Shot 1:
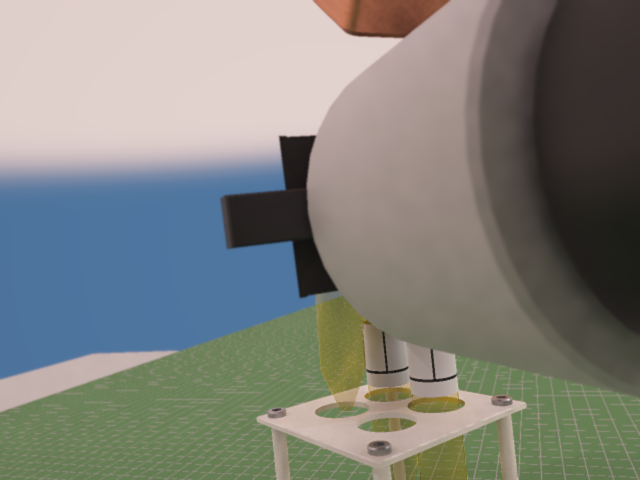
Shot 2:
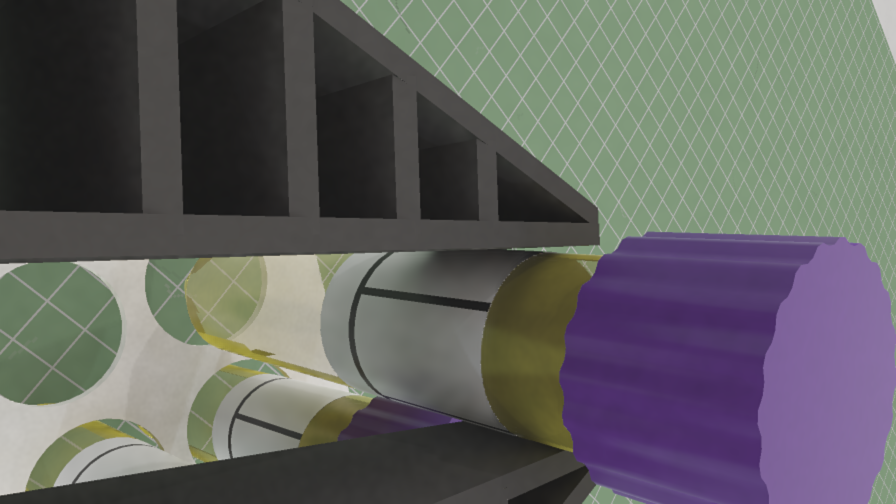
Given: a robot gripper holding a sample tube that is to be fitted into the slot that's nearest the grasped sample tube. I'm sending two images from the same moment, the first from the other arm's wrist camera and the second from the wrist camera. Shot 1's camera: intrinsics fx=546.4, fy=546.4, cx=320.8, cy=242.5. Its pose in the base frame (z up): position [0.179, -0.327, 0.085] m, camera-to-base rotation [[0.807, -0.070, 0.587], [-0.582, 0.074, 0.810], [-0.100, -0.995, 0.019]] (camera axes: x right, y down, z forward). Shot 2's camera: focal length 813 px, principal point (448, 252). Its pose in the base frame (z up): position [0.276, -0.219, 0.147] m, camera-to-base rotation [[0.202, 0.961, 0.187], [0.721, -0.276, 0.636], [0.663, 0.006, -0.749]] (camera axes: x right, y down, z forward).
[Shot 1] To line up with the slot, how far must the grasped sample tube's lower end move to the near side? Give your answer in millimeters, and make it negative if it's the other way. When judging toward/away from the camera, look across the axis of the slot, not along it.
-1.7
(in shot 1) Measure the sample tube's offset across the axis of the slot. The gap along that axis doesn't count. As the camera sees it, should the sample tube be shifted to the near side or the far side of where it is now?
the far side
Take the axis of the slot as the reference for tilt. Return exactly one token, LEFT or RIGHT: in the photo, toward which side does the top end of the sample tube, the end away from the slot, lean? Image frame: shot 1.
RIGHT
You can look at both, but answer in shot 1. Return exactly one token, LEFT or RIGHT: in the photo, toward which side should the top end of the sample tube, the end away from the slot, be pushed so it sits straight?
LEFT
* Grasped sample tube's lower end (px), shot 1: (346, 409)
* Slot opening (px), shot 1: (342, 409)
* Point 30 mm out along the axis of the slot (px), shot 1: (334, 326)
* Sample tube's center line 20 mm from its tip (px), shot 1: (342, 353)
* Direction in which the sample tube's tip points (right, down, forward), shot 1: [0.07, 1.00, -0.03]
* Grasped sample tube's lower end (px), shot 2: (196, 286)
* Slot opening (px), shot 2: (209, 281)
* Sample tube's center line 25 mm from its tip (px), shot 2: (280, 300)
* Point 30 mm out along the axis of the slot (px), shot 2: (314, 289)
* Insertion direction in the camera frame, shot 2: [-0.66, -0.01, 0.75]
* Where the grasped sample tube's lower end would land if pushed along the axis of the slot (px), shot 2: (196, 285)
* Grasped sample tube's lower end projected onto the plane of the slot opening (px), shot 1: (346, 410)
